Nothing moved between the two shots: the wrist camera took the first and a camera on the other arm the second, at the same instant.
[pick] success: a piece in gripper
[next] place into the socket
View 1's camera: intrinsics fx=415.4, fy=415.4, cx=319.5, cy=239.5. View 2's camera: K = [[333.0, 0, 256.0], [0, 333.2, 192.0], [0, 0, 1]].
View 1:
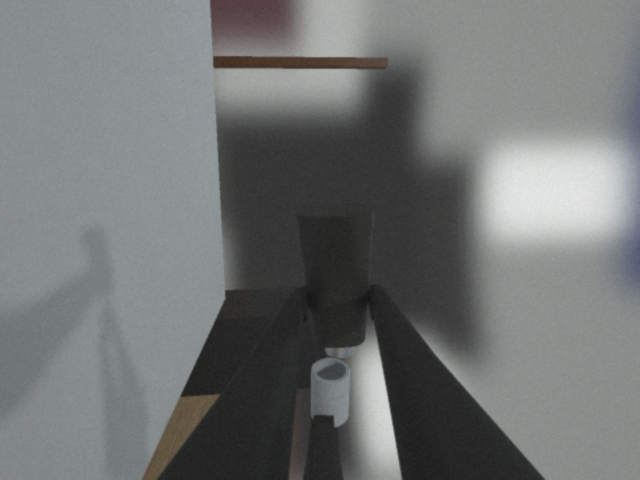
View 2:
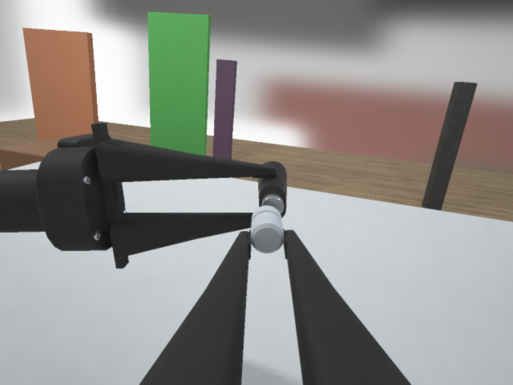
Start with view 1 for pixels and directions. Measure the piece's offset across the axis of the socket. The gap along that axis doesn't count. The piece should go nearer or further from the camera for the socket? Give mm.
Nearer, 4 mm.

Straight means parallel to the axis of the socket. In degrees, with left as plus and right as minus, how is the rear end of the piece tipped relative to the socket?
+3.3°

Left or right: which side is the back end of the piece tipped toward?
Left

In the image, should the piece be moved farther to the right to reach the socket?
No

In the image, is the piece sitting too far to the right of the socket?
Yes

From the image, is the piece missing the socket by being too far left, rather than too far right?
No
